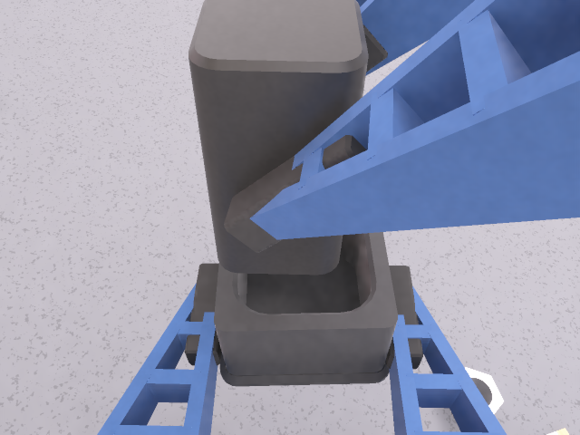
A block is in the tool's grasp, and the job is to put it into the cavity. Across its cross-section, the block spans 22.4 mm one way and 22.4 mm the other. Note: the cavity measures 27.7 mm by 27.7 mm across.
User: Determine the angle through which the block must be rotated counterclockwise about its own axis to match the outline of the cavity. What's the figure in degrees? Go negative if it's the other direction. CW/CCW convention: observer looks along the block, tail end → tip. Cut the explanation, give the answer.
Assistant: 2

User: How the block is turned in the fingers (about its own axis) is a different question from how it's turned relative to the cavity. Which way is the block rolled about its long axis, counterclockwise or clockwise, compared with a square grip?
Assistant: counterclockwise

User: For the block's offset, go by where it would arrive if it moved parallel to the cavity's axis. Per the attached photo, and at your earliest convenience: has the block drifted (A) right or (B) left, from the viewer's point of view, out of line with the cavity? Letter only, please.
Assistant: B

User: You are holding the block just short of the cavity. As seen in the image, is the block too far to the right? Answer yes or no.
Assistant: No

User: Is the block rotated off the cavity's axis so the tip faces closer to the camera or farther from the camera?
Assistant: closer

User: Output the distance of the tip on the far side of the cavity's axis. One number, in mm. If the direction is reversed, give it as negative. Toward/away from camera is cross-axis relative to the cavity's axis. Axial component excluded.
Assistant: -2.4

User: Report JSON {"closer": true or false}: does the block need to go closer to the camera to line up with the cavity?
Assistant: {"closer": false}

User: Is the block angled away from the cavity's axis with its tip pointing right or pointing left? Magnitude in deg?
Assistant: 2° left

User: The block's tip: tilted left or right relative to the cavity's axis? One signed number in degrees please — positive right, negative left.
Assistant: -2
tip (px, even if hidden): (279, 230)
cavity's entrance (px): (303, 254)
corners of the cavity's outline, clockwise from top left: (241, 207), (360, 204), (375, 309), (235, 312)
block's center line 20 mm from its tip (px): (279, 150)
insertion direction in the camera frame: [0.02, 0.65, 0.76]
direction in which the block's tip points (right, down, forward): [-0.02, 0.68, 0.73]
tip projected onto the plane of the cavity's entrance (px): (281, 263)
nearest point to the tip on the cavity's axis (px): (303, 220)
